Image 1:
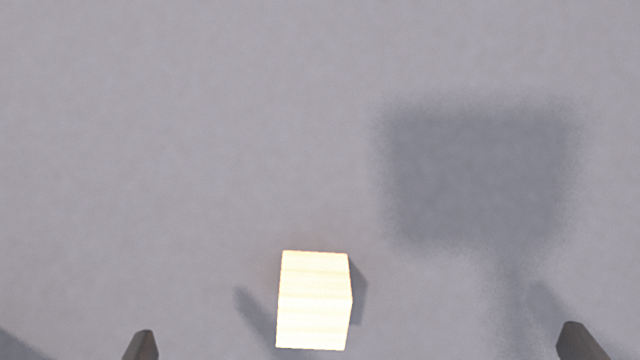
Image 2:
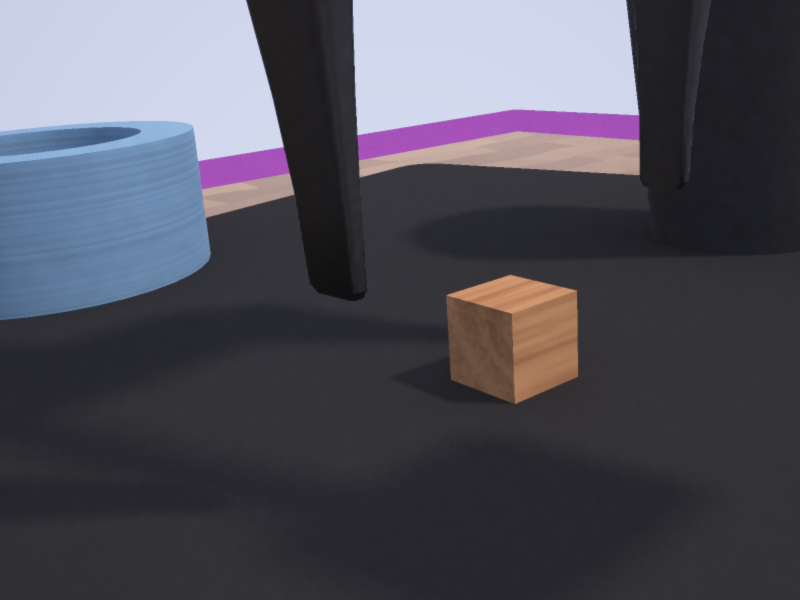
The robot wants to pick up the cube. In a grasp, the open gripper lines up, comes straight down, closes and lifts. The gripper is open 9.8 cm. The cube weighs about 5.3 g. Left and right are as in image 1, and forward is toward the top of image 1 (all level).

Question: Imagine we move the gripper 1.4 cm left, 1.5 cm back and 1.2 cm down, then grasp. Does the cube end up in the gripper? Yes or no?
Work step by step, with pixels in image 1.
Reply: Open fingertips: (131, 345) and (476, 338)
Their height above the table: 2.7 cm
Way in: clear.
Between the pads: nothing. They close 0.6 cm short of it.
Answer: No

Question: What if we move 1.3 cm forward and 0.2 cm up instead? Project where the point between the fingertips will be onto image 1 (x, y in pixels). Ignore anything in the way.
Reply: (362, 305)

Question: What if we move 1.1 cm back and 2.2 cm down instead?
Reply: (350, 305)
